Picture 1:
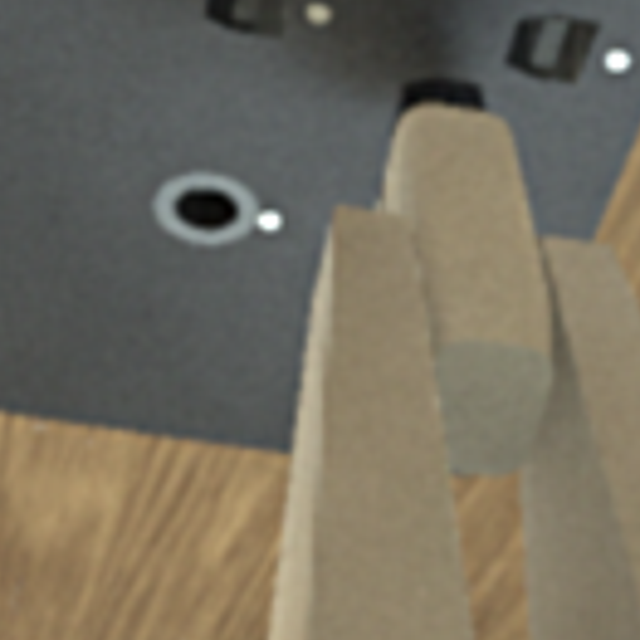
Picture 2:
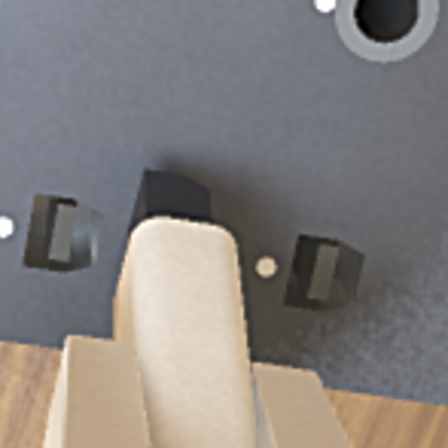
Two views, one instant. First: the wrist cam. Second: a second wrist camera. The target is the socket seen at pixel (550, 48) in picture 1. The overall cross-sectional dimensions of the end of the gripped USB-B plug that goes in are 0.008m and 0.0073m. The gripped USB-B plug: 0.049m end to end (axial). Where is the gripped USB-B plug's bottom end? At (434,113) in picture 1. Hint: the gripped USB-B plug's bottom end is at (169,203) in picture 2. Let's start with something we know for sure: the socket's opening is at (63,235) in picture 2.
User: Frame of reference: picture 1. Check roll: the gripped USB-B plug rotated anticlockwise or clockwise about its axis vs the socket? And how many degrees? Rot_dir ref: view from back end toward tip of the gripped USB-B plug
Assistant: 0°

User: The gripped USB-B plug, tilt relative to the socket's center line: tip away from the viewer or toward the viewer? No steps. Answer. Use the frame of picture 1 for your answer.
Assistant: Away

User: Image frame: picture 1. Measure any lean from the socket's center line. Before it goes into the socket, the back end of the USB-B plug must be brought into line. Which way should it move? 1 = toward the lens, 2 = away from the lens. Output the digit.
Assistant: 2

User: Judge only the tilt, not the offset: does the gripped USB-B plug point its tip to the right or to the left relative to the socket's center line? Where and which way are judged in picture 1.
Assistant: Left

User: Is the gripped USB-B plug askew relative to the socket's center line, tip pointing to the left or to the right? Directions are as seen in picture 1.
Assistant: Left

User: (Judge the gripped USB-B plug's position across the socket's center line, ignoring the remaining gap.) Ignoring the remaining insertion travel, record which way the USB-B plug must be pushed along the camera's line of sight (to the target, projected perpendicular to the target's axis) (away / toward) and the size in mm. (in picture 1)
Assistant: Toward, 3.9 mm

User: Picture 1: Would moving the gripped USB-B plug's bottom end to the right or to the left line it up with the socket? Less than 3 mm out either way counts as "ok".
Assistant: Right
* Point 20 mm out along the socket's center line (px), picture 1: (560,201)
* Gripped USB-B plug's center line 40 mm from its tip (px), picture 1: (471,344)
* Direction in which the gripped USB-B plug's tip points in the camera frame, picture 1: [-0.02, -0.42, 0.91]
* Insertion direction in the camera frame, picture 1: [0.04, -0.68, 0.73]
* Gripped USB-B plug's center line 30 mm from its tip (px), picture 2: (181,393)
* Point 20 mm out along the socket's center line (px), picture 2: (73,300)
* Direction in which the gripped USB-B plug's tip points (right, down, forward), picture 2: [0.02, -0.58, 0.82]
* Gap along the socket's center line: 4.4 mm
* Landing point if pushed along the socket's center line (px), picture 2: (165,190)
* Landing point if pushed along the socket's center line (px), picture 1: (434,81)

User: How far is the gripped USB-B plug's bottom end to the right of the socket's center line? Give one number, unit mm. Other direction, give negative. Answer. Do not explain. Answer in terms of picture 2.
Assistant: 11.9

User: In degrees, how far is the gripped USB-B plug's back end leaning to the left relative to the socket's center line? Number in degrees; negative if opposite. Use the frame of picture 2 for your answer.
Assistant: 7

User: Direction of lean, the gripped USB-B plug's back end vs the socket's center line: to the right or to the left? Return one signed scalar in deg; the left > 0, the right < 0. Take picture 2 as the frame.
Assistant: 7

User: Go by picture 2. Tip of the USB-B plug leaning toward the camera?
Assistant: Yes
